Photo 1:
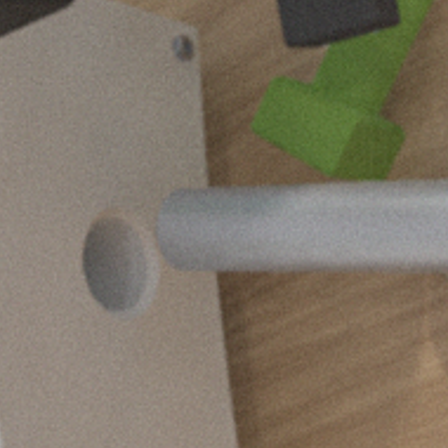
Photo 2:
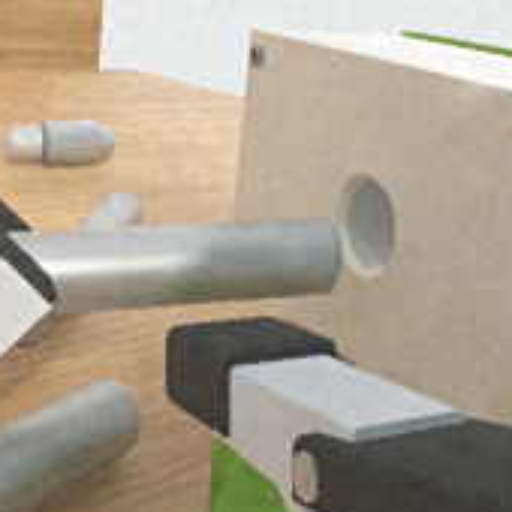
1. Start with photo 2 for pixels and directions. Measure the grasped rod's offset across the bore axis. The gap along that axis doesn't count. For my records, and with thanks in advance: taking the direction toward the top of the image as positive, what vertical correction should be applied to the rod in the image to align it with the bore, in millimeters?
+4.9 mm
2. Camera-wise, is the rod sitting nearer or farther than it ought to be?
nearer
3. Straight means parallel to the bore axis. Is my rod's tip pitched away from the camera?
No.
